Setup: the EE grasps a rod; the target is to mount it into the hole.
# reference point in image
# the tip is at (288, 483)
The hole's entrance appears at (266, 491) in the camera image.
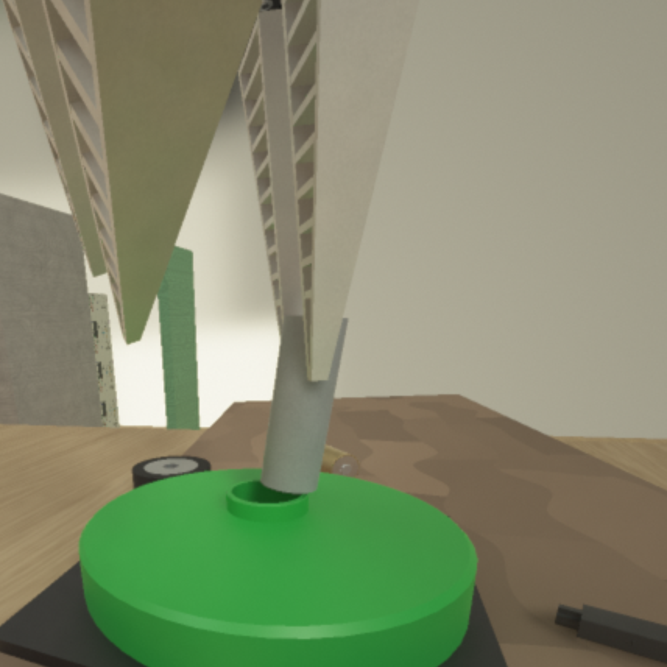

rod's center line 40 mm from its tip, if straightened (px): (290, 381)
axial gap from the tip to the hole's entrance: 2 mm
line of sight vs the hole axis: 70 degrees
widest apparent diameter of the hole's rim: 71 px
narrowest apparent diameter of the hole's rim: 23 px
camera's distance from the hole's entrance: 18.1 cm
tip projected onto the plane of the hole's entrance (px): (288, 487)
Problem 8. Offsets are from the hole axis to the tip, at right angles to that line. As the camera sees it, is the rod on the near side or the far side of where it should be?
the far side
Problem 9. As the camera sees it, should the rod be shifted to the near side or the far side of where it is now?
the near side
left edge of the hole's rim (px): (231, 490)
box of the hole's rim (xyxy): [231, 480, 302, 503]
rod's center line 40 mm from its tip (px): (304, 381)
